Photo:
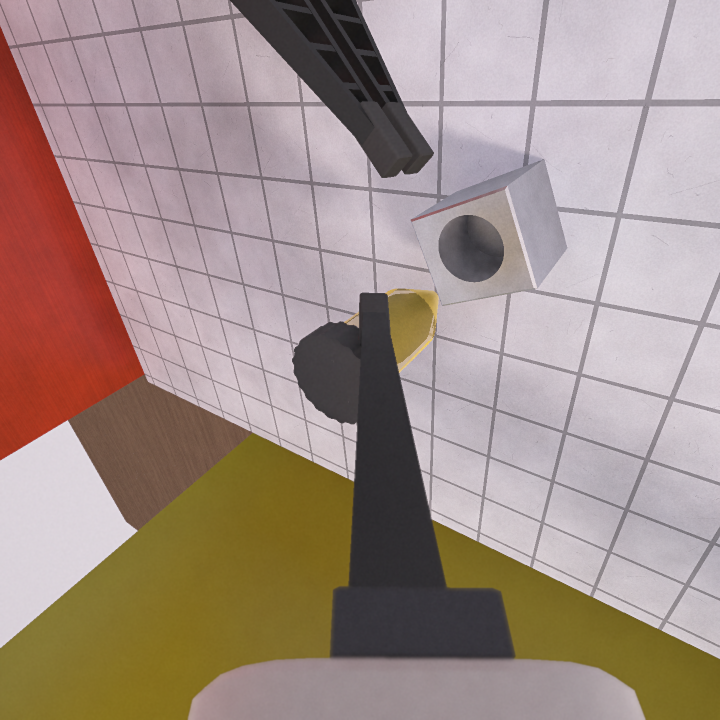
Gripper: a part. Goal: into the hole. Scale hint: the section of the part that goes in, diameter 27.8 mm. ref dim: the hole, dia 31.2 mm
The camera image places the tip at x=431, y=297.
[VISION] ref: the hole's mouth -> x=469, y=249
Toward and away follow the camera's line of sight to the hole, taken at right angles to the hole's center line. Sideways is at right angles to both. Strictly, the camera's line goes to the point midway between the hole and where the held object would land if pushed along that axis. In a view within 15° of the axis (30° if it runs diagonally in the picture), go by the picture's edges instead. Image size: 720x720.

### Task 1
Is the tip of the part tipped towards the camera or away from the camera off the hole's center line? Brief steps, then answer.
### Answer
If it were straight, the part would be seen about 37° from end-on
It's seen about 34° from end-on
Its rear end leans 37 - 34 = 3° towards the camera, so its tip points away from the camera
Answer: Away
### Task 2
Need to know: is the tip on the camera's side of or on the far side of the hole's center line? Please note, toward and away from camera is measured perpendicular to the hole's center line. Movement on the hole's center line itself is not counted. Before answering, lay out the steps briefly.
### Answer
Tip at x=431, y=297, hole at x=469, y=249
Gap along the axis ≈ 18.6 mm
Pushed straight in, it lands at x=449, y=281
Its miss has a component of 36.6 px away from the camera
Scale that way ≈ 1.9 px/mm
Offset = 36.6 / 1.9 = 19.3 mm
Answer: Far side
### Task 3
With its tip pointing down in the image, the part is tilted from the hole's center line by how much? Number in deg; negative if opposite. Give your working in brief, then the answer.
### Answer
Tip at x=431, y=297
50 mm back along its center line: x=373, y=346
If it were straight, that would be at x=372, y=351
The difference has a component of 3.2 px up in the image
At about 2.65 px/mm, that's 3.2 / 2.65 = 1.2 mm
Its rear end leans asin(1.2 / 50) = 1° that way, so its tip points down in the image
Answer: 1
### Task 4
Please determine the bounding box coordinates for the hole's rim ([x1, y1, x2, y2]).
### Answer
[438, 215, 503, 282]
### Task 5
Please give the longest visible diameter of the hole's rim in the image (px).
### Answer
69
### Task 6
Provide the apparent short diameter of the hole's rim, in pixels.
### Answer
63
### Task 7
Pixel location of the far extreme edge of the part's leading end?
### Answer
x=426, y=301
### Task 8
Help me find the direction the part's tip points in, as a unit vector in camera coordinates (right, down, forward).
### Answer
[0.54, -0.46, 0.70]
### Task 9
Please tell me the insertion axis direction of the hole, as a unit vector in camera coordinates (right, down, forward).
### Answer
[0.55, -0.50, 0.67]
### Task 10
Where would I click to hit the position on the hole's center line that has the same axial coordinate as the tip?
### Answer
x=452, y=264
